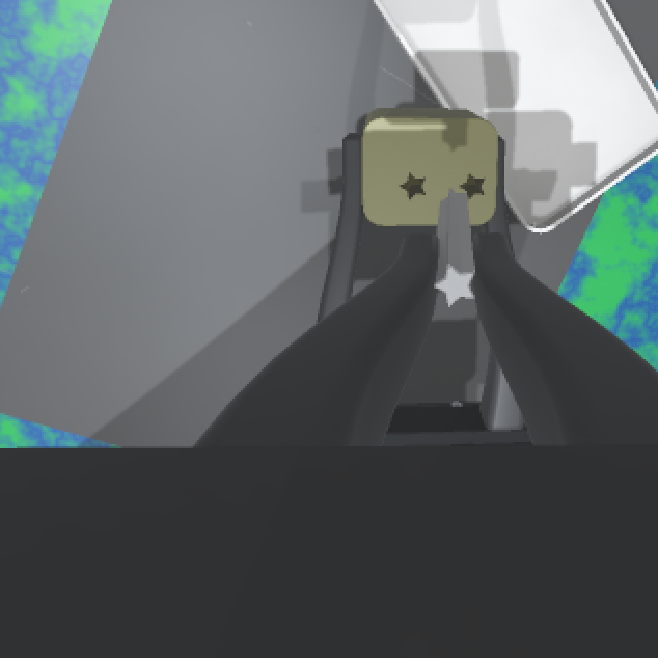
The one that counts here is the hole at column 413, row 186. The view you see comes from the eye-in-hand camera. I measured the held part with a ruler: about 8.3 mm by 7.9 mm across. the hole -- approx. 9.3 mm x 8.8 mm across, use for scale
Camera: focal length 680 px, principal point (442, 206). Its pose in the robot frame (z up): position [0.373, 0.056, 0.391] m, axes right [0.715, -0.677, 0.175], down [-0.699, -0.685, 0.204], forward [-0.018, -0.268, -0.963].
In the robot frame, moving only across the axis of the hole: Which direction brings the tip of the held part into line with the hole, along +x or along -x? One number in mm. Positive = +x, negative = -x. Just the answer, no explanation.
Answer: -7.8
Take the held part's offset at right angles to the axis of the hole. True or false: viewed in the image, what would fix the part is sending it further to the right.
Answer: False
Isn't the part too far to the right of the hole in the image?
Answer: Yes
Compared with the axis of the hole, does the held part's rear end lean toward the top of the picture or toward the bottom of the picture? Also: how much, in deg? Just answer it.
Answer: up, 1°
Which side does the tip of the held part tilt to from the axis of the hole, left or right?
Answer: right
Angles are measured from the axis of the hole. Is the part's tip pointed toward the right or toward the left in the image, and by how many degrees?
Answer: Toward the right, 6°
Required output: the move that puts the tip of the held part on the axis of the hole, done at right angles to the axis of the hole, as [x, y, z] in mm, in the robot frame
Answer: [-7.8, 7.7, -0.9]
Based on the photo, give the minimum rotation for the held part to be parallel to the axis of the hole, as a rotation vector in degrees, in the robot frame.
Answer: [5, 4, 0]
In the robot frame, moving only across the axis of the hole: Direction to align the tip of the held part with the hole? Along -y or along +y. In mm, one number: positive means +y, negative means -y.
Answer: 7.7
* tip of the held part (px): (454, 200)
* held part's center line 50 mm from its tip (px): (455, 243)
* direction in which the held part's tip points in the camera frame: [0.01, -0.20, 0.98]
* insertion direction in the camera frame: [-0.09, -0.21, 0.97]
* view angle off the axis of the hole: 11°
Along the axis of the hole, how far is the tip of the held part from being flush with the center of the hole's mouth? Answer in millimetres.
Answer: Unclear when looking along the axis: roughly 7 to 30 mm. A side view would settle it.
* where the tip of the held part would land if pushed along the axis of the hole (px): (447, 186)
